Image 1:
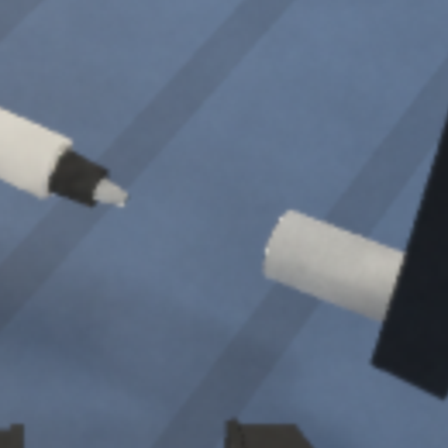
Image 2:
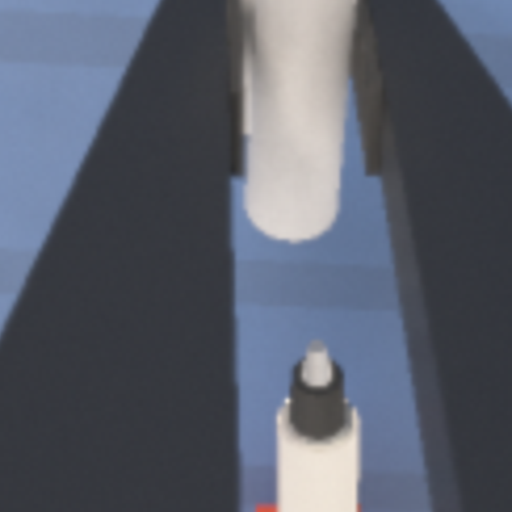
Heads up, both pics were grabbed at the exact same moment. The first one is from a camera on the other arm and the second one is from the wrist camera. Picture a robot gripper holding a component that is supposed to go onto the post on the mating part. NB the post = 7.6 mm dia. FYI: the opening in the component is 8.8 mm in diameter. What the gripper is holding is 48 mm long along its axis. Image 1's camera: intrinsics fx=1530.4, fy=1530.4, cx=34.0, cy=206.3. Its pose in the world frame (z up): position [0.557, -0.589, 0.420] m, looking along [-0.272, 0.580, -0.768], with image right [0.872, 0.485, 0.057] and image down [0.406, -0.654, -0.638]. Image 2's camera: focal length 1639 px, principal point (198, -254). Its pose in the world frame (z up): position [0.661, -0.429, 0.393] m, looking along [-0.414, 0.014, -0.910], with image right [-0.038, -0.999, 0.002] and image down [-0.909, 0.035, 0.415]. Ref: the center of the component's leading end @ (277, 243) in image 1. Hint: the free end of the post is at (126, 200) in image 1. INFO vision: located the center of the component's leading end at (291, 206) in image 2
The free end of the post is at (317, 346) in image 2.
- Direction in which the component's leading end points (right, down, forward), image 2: [-0.02, 0.84, 0.54]
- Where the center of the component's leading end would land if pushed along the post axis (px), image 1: (136, 179)
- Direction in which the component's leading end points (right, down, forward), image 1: [-0.84, -0.34, 0.41]
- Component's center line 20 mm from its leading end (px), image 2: (299, 86)

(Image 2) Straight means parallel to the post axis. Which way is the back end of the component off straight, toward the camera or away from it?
Toward the camera, by 8°.
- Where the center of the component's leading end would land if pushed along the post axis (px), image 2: (293, 360)
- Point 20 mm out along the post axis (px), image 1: (238, 252)
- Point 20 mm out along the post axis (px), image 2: (315, 224)
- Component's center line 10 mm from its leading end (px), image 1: (336, 266)

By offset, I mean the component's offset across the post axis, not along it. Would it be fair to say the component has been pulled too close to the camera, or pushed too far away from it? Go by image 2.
pulled

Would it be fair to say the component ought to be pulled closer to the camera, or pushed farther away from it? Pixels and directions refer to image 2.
pushed

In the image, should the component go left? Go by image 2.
No

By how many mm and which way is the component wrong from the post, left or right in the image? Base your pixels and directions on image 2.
3 mm left

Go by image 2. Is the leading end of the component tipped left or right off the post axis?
Left

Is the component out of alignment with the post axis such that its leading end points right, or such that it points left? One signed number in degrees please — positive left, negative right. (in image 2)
4
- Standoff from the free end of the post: 25 mm
